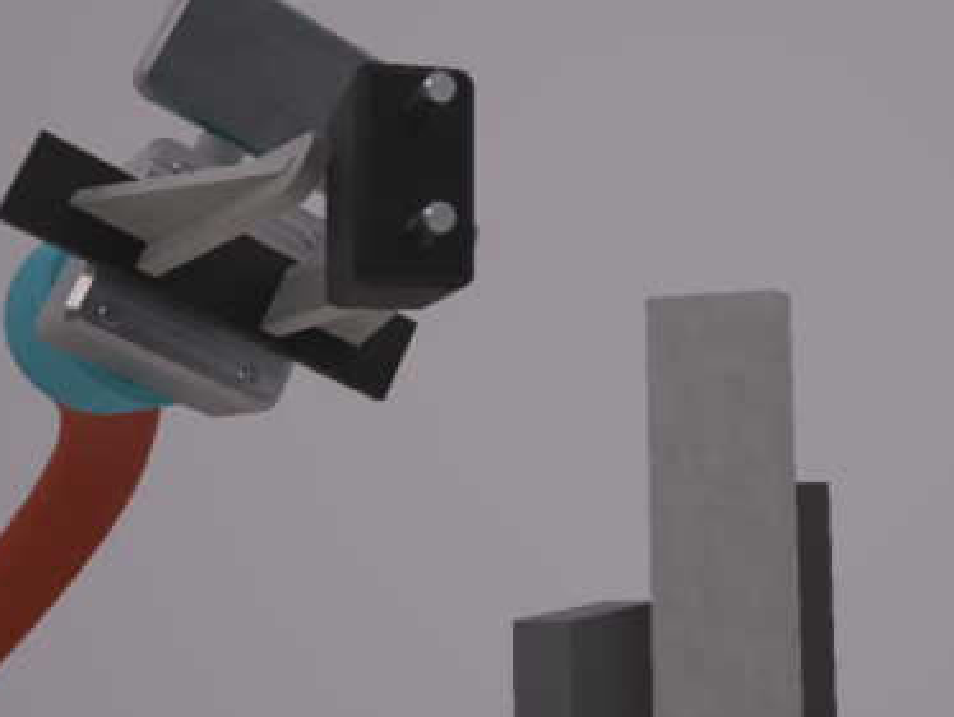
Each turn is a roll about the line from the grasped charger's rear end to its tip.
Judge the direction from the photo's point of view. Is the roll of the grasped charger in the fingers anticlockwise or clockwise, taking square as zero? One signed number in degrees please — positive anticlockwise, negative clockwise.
+25

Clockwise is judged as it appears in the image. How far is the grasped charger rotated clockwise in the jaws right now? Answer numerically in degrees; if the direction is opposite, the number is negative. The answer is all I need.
-25

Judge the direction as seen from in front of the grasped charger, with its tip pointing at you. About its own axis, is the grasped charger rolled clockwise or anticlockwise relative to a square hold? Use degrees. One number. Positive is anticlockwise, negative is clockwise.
+25

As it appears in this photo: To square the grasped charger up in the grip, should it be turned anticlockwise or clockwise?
clockwise
